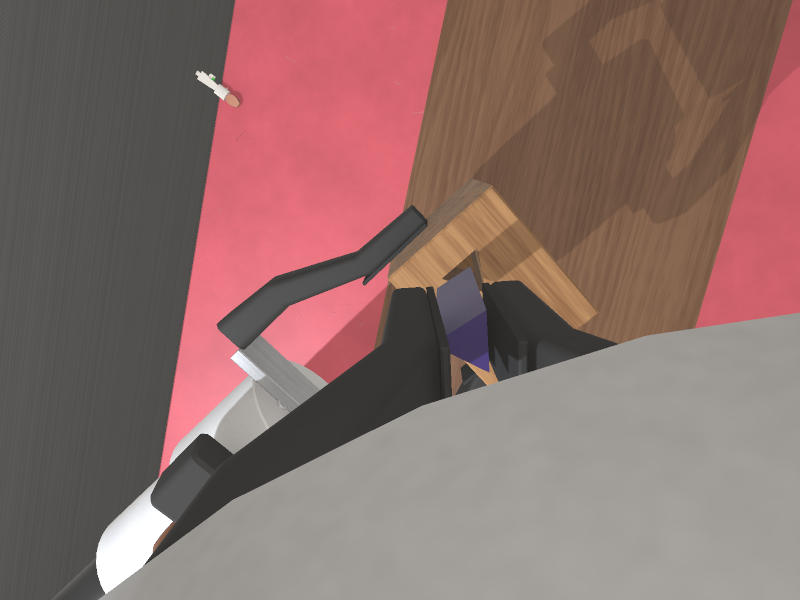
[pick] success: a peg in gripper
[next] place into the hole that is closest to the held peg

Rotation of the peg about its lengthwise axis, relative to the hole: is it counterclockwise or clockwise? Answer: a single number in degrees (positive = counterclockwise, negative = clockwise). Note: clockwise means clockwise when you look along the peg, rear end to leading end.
-8

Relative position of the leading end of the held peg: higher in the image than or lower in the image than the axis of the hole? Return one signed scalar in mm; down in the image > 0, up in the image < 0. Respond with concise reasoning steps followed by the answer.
Leading end at [460, 286], hole at [468, 273]
Gap along the axis ≈ 7.0 mm
Pushed straight in, it lands at [458, 281]
Its miss has a component of 8.5 px down in the image
Scale that way ≈ 2.9 px/mm
Offset = 8.5 / 2.9 = 2.9 mm
=> 2.9

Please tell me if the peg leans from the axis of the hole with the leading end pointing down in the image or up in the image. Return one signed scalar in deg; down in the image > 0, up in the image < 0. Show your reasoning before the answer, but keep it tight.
Leading end at [460, 286]
50 mm back along its center line: [465, 322]
If it were straight, that would be at [479, 337]
The difference has a component of 15.4 px up in the image
At about 4.1 px/mm, that's 15.4 / 4.1 = 3.8 mm
Its rear end leans asin(3.8 / 50) = 4° that way, so its leading end points down in the image
=> 4

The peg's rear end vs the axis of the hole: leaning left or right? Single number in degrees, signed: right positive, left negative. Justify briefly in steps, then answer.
Leading end at [460, 286]
50 mm back along its center line: [465, 322]
If it were straight, that would be at [479, 337]
The difference has a component of 14.7 px left
At about 4.33 px/mm, that's 14.7 / 4.33 = 3.4 mm
Its rear end leans asin(3.4 / 50) = 4° that way, so its leading end points right
=> -4

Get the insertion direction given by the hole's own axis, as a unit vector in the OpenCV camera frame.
[0.02, -0.26, 0.96]

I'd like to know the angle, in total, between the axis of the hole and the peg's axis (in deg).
6 degrees
